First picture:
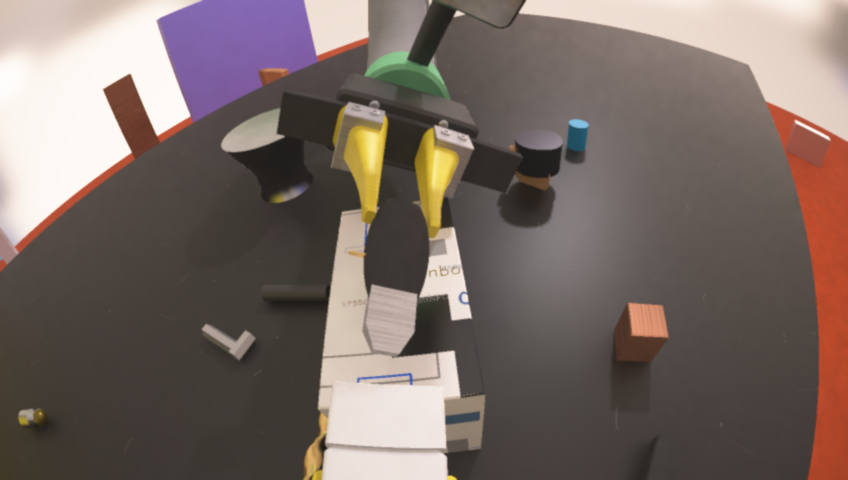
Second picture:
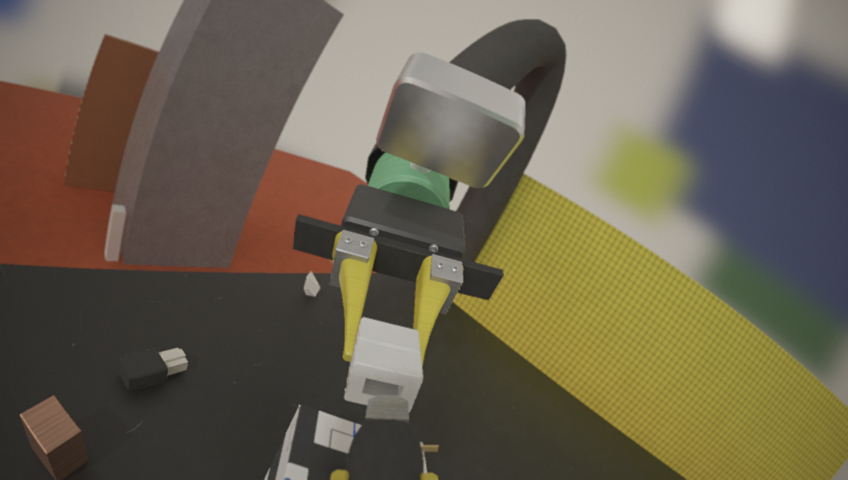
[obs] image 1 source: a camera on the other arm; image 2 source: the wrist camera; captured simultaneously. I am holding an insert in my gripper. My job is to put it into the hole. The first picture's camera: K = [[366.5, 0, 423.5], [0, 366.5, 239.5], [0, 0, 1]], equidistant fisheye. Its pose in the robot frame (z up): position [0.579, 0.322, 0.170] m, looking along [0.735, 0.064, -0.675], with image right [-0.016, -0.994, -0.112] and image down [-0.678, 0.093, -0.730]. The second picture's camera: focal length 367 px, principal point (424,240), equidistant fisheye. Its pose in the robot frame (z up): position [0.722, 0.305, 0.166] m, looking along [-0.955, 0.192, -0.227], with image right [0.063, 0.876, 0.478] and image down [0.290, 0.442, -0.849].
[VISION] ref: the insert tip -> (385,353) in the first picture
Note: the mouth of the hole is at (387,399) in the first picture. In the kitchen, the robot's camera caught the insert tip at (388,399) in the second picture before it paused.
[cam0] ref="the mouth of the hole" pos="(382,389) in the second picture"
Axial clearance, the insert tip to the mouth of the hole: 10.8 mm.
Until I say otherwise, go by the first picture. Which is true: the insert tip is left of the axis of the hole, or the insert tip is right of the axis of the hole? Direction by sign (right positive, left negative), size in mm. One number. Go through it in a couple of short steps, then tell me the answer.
Tip at (385,353), hole at (387,399)
Gap along the axis ≈ 10.8 mm
Pushed straight in, it lands at (383,391)
Its miss has a component of 4.8 px left
Scale that way ≈ 4.04 px/mm
Offset = 4.8 / 4.04 = 1.2 mm
Final answer: -1.2
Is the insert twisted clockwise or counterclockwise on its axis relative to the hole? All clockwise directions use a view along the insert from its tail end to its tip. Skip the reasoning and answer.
Counterclockwise
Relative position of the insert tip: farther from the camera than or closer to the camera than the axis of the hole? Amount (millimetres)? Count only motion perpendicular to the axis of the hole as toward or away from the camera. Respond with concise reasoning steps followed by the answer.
The first picture: tip at (385,353), hole at (387,399)
The second picture: tip at (388,399), hole at (382,389)
Let g be the gap along the axis, d the offset away from the first picture's camera, and s the offset to the right in the first picture
s ≈ -1.2 mm
In the first picture it looks 12.1 mm out along the axis: 0.92 g - 0.38 d = 12.1
In the second picture it looks 3.2 mm out along the axis: 0.65 g + 0.75 d - 0.14 s = 3.2
Solving: g = 10.9 mm, d = -5.4 mm
Final answer: Closer, 5.4 mm
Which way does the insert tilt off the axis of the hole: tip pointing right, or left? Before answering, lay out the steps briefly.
Tip at (385,353)
50 mm back along its center line: (403,206)
If it were straight, that would be at (393,226)
The difference has a component of 8.5 px right
At about 2.94 px/mm, that's 8.5 / 2.94 = 2.9 mm
Its tail end leans asin(2.9 / 50) = 3° that way, so its tip points left
Final answer: Left
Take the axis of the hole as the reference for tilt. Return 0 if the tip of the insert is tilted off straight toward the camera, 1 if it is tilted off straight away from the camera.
1
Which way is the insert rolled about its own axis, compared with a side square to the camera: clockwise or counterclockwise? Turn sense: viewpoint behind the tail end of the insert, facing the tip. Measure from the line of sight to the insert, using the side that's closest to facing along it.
Counterclockwise
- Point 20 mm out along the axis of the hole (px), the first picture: (390,335)
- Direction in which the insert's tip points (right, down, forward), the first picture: [-0.06, 0.80, -0.59]
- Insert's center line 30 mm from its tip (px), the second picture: (385,452)
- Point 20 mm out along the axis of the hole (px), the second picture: (380,427)
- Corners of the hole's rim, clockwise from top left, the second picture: (365,377), (404,386), (398,400), (361,393)
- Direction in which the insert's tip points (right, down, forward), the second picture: [-0.06, -0.09, 0.99]
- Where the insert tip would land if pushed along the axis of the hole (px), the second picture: (389,379)
